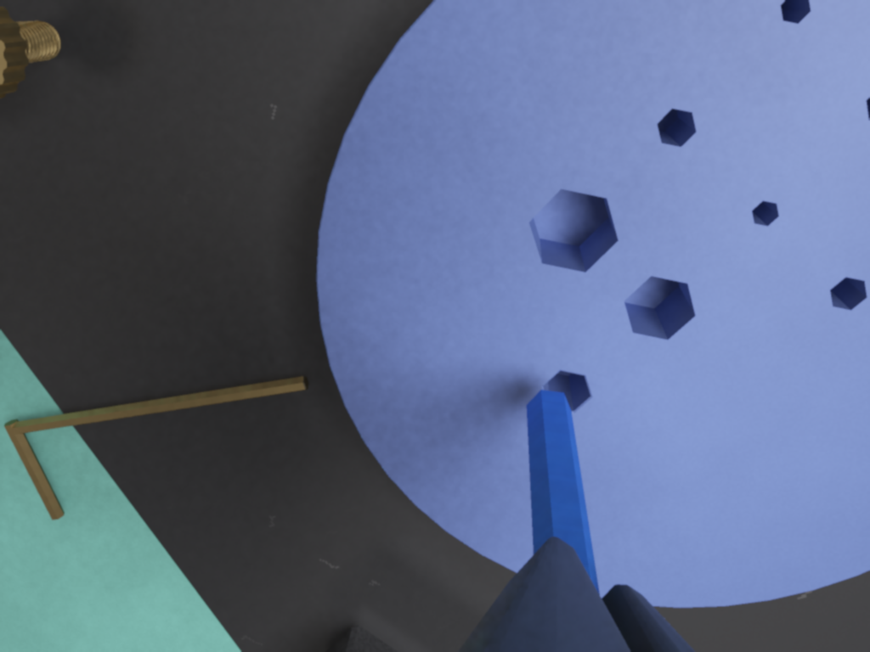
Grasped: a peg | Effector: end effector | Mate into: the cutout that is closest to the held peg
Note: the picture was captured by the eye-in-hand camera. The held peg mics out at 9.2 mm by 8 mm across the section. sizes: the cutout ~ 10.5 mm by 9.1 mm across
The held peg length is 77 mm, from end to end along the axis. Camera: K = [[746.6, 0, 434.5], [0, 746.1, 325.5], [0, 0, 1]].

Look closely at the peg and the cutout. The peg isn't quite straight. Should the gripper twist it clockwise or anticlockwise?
clockwise
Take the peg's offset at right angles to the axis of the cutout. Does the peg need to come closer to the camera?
No.
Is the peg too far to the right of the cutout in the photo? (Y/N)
N
